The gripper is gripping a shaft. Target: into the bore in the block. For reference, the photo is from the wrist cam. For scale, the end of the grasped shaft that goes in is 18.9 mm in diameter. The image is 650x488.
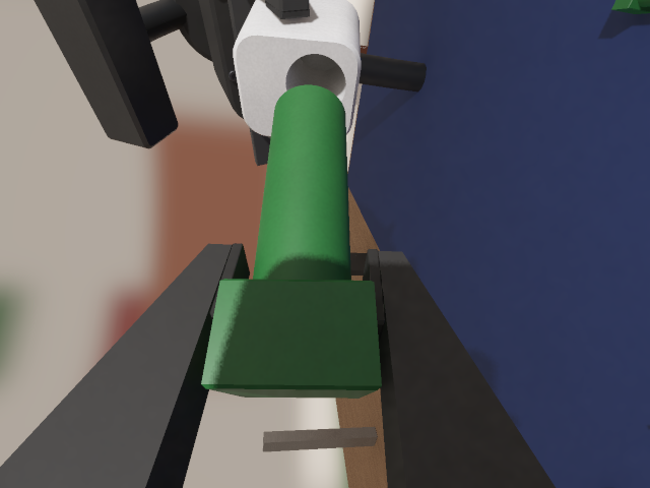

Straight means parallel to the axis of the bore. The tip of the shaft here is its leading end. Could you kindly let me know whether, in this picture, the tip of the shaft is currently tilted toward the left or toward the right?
The tip is tilted toward the left.
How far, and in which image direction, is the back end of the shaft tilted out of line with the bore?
3° to the right
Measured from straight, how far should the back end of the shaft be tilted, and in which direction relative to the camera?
6°, toward the camera
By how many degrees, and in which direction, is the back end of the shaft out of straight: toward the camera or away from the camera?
6°, away from the camera
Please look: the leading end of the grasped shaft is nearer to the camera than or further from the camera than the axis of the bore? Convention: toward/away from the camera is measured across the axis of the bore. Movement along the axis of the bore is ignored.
Nearer
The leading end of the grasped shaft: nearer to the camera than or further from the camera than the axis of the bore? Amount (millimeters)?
Nearer, 5 mm
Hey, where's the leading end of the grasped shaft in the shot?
(310, 117)
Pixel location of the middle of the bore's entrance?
(315, 86)
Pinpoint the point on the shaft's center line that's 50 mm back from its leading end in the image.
(301, 299)
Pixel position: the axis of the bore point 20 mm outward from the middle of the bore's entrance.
(311, 122)
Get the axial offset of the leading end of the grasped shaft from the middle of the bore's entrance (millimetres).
26 mm
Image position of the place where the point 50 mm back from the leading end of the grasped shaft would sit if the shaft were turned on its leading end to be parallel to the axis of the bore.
(288, 285)
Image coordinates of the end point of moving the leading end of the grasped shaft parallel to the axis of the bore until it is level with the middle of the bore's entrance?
(316, 70)
